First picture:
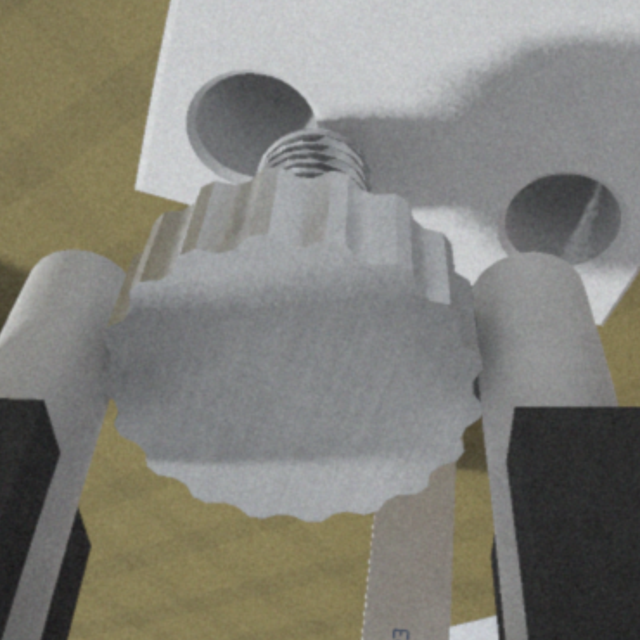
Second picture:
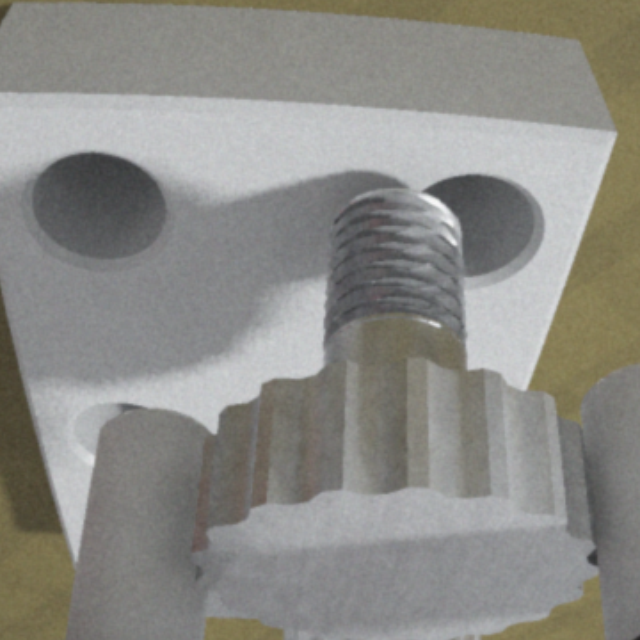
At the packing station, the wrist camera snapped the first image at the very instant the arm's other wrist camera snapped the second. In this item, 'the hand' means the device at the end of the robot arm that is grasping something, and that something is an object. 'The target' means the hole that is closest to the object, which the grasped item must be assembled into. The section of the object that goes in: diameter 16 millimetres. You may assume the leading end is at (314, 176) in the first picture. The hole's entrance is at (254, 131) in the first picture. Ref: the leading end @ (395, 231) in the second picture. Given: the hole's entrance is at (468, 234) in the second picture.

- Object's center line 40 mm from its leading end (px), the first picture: (292, 369)
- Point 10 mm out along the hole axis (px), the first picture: (240, 172)
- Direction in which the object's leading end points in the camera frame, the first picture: [0.01, -0.62, 0.78]
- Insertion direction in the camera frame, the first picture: [0.09, -0.70, 0.71]
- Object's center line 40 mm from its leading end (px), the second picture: (395, 539)
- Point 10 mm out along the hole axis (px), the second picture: (477, 289)
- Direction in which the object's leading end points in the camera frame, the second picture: [0.00, -0.82, 0.57]
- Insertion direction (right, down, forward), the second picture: [-0.06, -0.75, 0.65]
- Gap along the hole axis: 3.1 mm
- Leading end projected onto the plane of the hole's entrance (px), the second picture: (393, 214)
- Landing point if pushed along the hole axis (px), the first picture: (317, 164)
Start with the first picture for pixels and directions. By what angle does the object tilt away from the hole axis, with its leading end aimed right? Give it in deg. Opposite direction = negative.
-2.4
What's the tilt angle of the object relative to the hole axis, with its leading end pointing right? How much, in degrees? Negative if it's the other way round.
-2.4
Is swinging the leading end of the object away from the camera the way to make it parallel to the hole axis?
No
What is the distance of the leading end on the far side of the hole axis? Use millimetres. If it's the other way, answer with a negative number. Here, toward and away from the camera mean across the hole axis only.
2.5
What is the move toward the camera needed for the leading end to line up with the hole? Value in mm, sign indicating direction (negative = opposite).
2.5
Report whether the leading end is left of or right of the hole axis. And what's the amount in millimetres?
Right, 9.7 mm
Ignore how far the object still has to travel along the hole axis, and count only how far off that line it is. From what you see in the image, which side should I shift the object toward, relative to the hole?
The left
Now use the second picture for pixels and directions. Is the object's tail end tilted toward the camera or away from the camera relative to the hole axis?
Away
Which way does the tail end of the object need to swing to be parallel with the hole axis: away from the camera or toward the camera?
Toward
